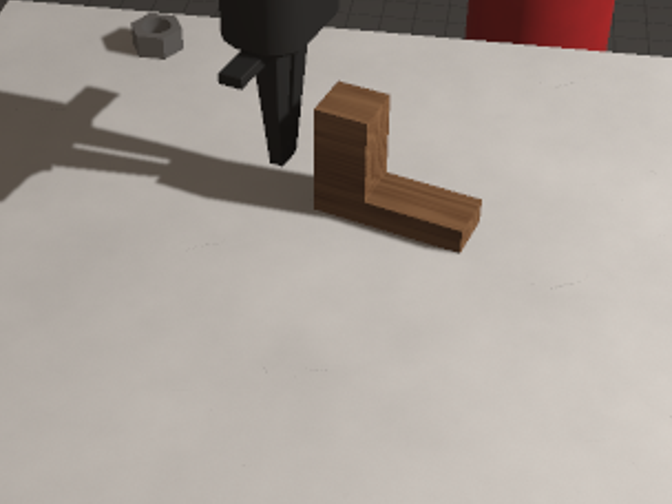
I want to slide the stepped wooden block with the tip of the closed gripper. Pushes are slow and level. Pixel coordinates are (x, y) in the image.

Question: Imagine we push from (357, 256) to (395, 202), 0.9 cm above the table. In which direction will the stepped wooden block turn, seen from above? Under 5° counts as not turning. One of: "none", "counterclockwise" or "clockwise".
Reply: counterclockwise
